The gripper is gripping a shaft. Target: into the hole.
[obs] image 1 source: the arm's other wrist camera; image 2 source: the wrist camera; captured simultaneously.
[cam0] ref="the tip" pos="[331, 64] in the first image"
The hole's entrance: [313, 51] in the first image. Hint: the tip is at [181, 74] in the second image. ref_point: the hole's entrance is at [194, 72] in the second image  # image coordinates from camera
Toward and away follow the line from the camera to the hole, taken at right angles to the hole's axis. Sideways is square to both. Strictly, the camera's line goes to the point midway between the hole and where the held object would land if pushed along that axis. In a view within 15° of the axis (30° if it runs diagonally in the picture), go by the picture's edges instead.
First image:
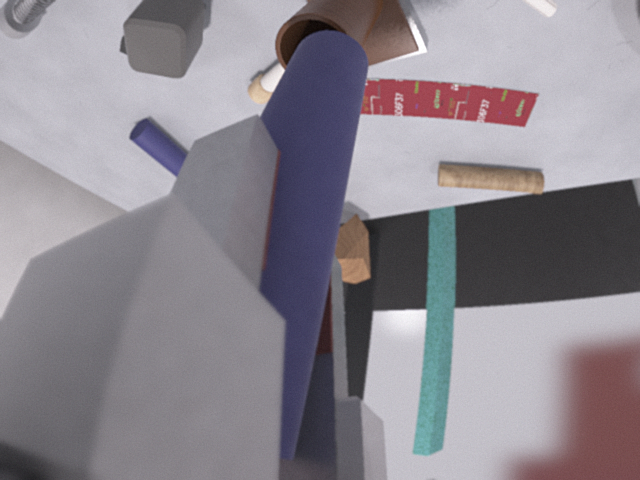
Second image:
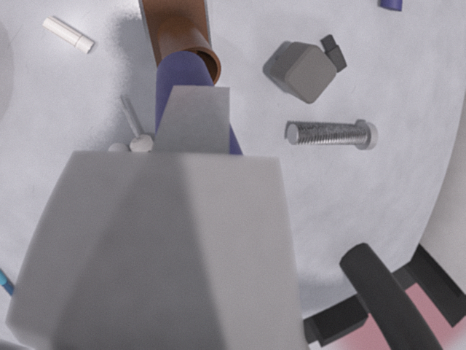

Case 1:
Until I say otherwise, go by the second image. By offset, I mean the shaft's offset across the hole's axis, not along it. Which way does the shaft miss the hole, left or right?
left
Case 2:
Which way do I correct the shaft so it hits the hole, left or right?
right
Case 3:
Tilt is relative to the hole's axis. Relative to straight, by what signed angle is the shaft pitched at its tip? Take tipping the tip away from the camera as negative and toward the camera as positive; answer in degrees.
-4.8°
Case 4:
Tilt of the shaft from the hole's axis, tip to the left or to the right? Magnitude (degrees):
3.0° right
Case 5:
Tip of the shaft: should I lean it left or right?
Left.
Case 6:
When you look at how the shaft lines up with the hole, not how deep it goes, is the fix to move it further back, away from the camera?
Yes
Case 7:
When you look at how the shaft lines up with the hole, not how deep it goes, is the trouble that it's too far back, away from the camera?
No
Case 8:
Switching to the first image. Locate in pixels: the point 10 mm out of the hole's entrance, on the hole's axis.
[304, 64]
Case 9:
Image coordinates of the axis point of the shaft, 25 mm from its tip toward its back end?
[315, 108]
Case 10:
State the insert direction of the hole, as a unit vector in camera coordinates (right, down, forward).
[0.27, -0.78, 0.57]
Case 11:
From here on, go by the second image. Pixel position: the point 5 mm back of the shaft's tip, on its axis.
[182, 79]
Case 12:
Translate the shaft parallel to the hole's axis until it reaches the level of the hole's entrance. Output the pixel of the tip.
[179, 68]
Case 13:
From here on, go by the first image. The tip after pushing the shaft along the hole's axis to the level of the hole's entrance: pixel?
[336, 55]
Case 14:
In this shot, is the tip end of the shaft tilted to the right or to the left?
It's tilted to the left.
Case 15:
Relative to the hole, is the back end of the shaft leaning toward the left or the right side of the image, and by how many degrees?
Toward the right side, 5.5 degrees
